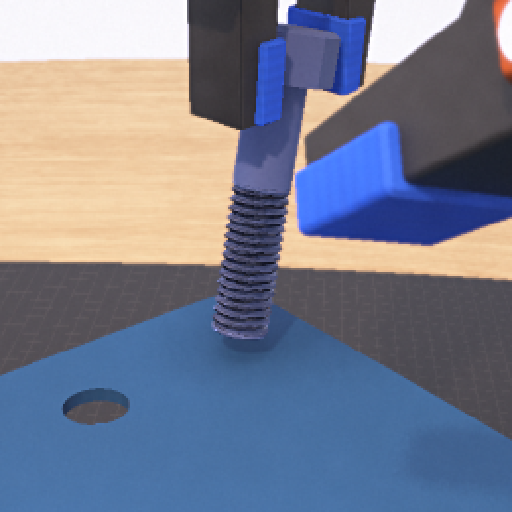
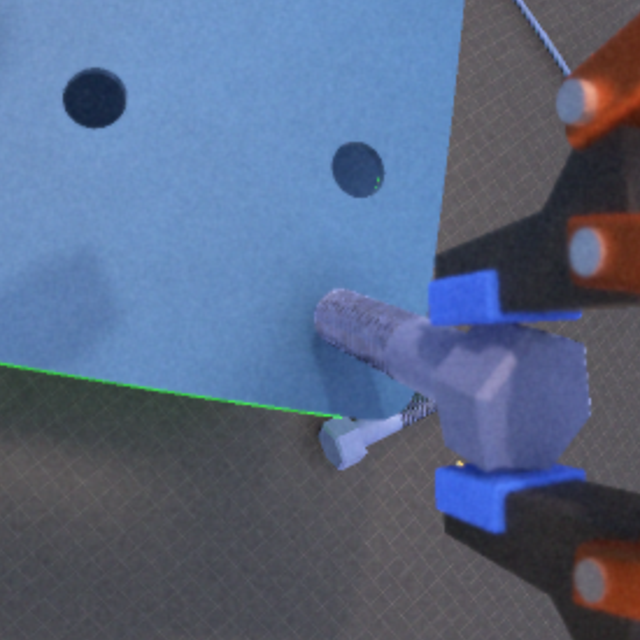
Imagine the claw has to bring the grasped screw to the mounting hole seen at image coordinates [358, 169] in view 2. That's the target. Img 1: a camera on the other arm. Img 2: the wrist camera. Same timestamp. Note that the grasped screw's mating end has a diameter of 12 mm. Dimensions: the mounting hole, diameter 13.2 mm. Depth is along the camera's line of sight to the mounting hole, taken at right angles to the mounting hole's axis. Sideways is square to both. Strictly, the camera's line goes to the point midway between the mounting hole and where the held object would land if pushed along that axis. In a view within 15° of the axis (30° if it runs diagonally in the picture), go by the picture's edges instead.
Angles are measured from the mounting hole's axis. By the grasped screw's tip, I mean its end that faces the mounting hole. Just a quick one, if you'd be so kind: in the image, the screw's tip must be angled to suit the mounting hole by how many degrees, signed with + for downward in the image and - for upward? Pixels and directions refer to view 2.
+13°

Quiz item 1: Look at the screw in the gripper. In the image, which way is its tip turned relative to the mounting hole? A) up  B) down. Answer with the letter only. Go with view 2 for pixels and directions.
A

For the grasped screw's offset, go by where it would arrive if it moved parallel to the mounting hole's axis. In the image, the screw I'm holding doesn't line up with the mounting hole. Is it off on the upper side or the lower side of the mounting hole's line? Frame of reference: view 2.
lower

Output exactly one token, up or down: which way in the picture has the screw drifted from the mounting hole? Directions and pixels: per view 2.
down

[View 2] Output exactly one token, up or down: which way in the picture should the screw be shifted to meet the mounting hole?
up

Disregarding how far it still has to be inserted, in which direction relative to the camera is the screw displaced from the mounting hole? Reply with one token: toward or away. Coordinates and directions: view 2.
toward
